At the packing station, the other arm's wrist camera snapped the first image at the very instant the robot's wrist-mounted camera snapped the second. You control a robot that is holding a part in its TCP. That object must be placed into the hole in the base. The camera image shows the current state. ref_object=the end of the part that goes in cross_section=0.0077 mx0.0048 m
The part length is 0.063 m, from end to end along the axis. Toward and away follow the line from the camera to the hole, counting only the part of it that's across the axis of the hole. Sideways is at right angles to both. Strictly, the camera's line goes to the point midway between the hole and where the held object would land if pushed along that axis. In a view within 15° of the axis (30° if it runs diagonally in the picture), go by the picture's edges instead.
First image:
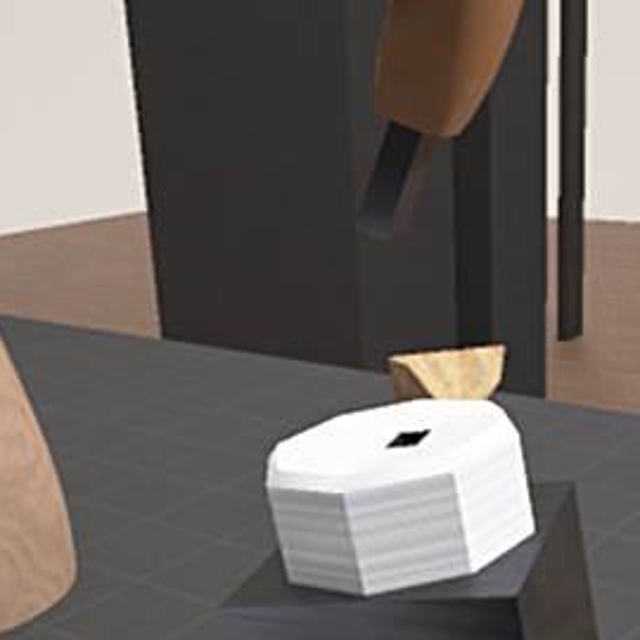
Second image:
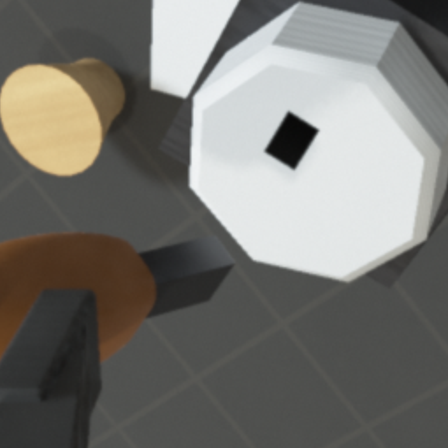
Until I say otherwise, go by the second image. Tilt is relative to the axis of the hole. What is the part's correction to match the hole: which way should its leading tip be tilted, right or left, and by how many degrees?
Left, 32 degrees
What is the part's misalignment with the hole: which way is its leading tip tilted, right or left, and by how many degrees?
Right, 32 degrees
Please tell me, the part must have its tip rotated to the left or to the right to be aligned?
To the left.
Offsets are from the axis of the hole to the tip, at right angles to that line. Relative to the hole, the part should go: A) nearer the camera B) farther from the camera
A
